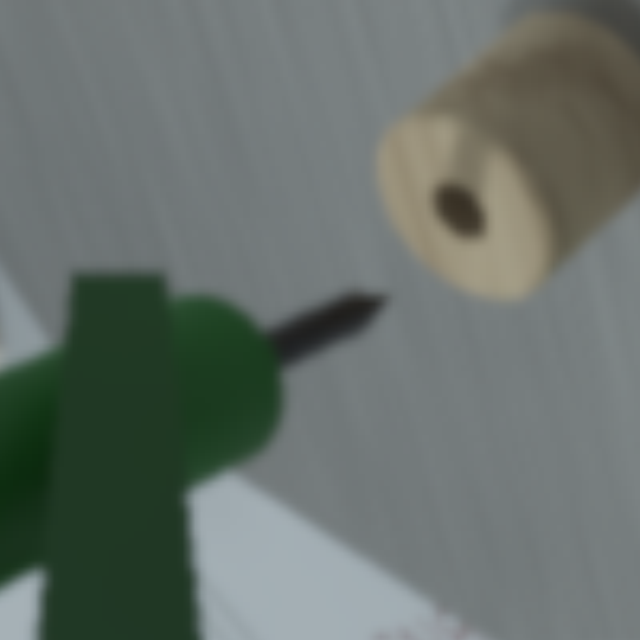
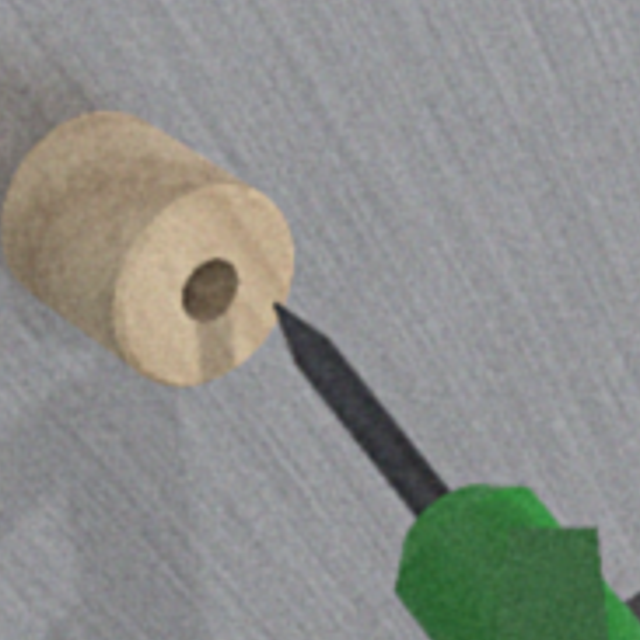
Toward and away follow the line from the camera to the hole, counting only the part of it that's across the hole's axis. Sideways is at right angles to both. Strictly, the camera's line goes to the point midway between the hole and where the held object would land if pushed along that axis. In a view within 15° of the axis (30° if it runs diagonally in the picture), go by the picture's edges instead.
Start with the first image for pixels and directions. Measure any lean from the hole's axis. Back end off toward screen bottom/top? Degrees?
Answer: Toward screen top, 9°
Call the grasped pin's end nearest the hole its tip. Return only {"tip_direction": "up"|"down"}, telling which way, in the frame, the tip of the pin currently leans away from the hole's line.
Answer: {"tip_direction": "down"}
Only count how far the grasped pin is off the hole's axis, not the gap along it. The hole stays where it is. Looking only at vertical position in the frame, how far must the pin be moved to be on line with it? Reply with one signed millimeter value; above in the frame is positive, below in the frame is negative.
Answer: +1.0 mm
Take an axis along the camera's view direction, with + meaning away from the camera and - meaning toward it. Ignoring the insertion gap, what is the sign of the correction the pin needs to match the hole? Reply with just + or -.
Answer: -
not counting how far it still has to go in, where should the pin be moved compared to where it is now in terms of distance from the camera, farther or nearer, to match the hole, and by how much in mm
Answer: nearer, 1.9 mm
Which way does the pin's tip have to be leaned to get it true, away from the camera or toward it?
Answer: Toward
